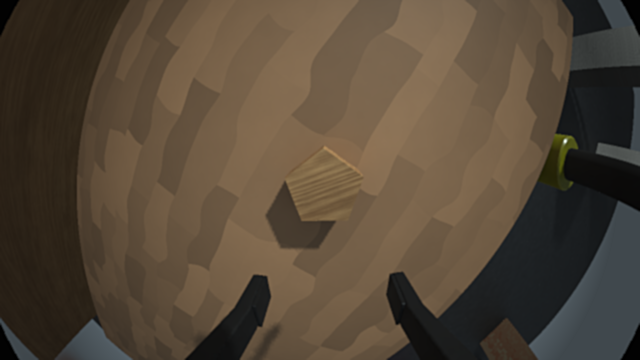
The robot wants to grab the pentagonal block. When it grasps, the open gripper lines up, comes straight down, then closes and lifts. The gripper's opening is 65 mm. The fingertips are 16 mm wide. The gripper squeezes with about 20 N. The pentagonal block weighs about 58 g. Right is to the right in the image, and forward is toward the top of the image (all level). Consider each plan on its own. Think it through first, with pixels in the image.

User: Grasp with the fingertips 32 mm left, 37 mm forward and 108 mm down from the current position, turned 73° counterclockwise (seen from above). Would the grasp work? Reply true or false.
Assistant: Open fingertips: (286, 207) and (302, 142)
Their height above the table: 12 mm
Way in: clear.
The fingers overlap it by 21 mm from their tips.
They meet a corner or a slope.
That's too steep for friction to hold.
Answer: false

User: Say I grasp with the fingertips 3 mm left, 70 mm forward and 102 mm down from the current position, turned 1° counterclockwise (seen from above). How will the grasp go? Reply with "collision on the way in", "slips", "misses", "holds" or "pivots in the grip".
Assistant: Open fingertips: (288, 142) and (361, 140)
Their height above the table: 17 mm
Way in: clear.
The fingers overlap it by 15 mm from their tips.
They meet a corner or a slope.
That's too steep for friction to hold.
Answer: slips
